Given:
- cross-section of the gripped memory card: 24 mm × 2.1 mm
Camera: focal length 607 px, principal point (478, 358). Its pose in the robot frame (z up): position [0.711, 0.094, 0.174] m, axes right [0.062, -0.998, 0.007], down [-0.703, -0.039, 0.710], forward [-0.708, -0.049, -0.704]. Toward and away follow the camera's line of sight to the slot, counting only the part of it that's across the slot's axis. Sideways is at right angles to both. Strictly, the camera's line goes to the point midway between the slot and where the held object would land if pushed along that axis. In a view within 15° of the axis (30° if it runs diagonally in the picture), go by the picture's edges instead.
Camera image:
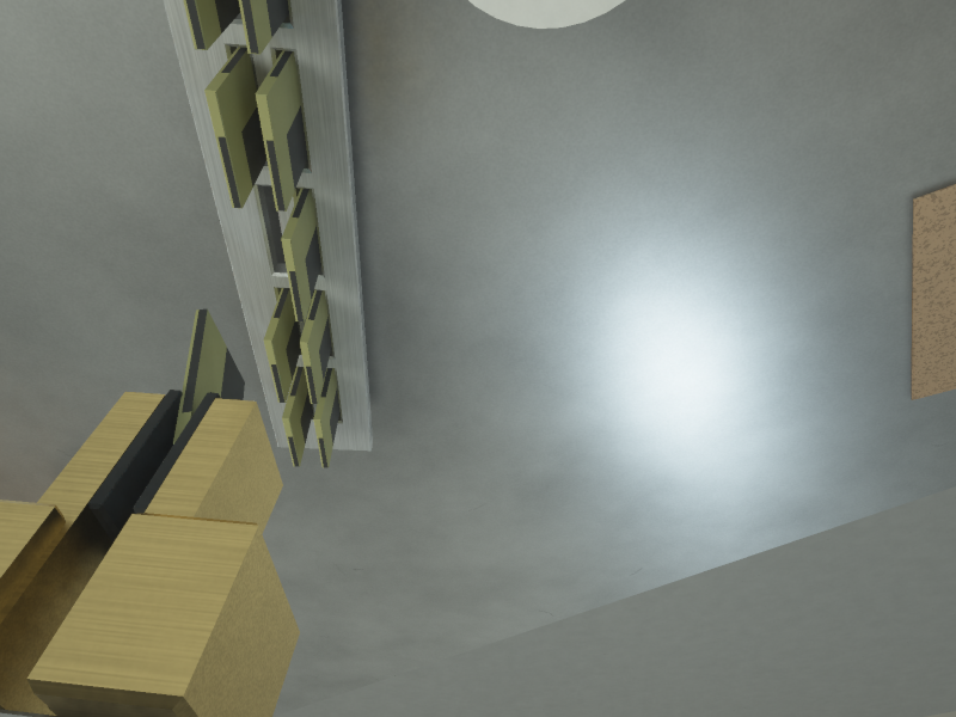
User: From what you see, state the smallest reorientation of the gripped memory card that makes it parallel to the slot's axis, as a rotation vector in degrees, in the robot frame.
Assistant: [-9, 7, 0]
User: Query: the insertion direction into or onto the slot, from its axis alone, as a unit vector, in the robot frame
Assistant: [0.00, 0.00, -1.00]
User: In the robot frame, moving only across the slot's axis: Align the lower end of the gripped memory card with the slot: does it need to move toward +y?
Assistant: no
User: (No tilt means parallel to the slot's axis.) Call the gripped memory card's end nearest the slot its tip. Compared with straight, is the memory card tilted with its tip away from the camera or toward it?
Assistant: It's tilted with its tip toward the camera.
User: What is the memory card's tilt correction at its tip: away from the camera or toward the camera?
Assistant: The tip needs 1.8° away from the camera.
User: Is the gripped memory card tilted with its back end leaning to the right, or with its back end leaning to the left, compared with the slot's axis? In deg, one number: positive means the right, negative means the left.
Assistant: 11.0
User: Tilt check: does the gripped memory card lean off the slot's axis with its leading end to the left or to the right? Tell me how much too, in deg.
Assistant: left, 11.0 degrees
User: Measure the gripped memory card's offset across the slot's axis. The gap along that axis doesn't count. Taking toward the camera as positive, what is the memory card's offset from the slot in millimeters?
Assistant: -1.0 mm
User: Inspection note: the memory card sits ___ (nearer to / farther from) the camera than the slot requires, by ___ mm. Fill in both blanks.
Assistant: Farther from, 1.0 mm
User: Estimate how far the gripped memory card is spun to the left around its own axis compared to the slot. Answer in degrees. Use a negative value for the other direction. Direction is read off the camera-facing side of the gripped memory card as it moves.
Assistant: 4.5
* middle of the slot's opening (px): (273, 233)
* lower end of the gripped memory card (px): (222, 348)
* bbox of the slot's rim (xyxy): [256, 186, 288, 274]
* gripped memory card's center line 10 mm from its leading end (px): (217, 388)
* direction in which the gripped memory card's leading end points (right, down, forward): [-0.15, -0.78, 0.60]
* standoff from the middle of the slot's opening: 40.7 mm
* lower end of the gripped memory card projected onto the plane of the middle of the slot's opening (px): (269, 235)
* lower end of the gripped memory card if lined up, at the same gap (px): (227, 346)
